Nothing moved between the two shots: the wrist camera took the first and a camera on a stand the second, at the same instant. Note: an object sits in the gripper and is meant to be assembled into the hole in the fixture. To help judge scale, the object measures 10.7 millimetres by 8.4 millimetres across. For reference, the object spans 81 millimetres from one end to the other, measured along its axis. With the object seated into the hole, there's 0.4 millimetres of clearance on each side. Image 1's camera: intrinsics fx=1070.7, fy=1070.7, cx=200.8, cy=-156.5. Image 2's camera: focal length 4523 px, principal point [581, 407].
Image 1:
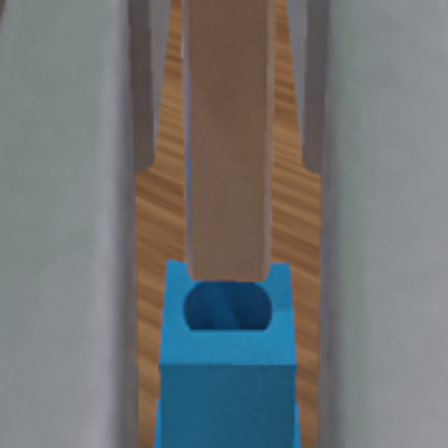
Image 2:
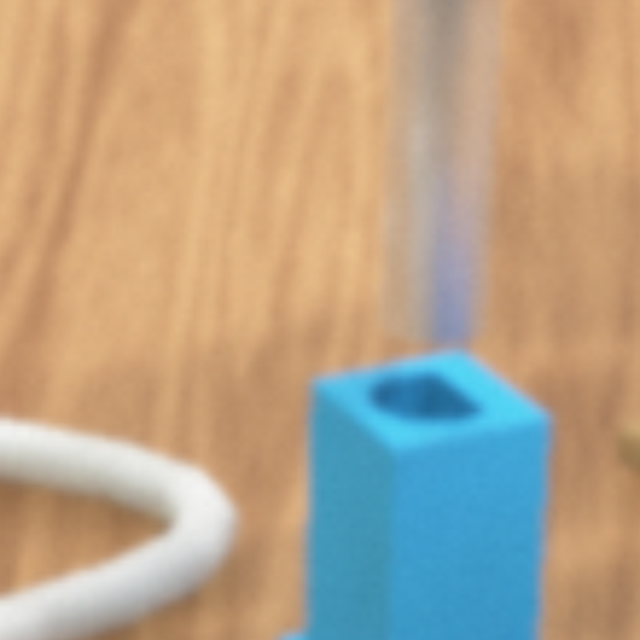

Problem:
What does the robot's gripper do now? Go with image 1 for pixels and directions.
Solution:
It's lined up and straight, so slide it straight in.
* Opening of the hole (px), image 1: [227, 307]
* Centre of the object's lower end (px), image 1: [227, 262]
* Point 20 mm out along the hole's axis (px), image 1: [228, 184]
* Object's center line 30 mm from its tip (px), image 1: [228, 62]
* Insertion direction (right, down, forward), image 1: [0.01, 0.92, 0.38]
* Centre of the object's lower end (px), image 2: [434, 321]
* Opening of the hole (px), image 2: [429, 396]
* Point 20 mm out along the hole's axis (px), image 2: [437, 203]
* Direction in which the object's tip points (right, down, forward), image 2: [-0.05, 0.91, 0.42]
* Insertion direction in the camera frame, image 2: [-0.05, 0.91, 0.42]
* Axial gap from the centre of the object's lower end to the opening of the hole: 7.8 mm
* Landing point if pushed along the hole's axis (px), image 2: [431, 395]
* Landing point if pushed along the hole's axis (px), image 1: [227, 309]
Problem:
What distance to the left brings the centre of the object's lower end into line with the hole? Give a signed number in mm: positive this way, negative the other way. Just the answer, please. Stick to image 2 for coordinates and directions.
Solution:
0.2
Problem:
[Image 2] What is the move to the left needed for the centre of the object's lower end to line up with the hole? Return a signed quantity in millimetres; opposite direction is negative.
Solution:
0.2
